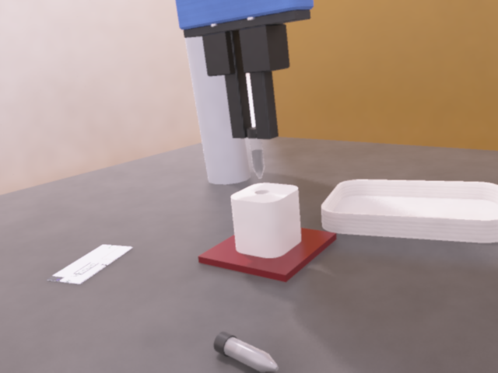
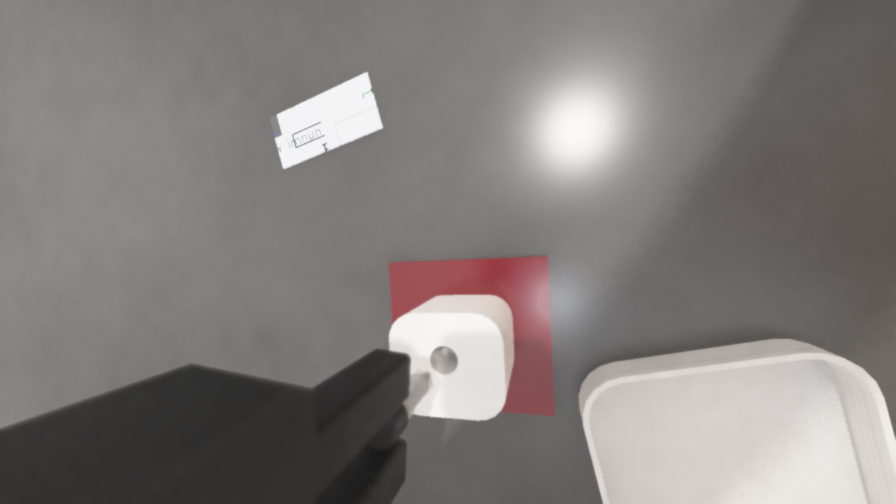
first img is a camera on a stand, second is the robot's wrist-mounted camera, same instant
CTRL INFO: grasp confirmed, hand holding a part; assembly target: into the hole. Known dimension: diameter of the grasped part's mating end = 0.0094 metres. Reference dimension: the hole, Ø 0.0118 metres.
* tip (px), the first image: (259, 178)
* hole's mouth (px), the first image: (262, 192)
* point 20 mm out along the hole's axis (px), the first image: (259, 167)
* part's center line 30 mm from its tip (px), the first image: (255, 139)
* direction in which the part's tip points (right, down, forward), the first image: [0.12, 0.95, 0.27]
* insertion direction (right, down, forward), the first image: [0.09, 0.96, 0.27]
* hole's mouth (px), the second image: (443, 360)
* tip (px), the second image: (427, 374)
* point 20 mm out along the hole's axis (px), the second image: (428, 380)
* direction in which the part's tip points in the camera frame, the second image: [0.29, -0.04, 0.96]
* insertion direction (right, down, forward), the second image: [0.27, -0.06, 0.96]
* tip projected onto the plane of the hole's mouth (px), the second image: (437, 362)
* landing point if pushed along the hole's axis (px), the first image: (261, 193)
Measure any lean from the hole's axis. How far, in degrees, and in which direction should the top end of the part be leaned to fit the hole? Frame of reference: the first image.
2° to the right
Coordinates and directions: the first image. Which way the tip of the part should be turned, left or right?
It should be turned to the left.
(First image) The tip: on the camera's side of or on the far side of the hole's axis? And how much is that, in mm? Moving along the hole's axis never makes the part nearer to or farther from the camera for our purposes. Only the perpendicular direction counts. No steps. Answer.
camera's side, 3.0 mm
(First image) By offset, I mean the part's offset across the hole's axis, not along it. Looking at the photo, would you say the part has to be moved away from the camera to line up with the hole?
Yes
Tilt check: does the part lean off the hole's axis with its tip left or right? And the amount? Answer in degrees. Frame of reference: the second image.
right, 1°
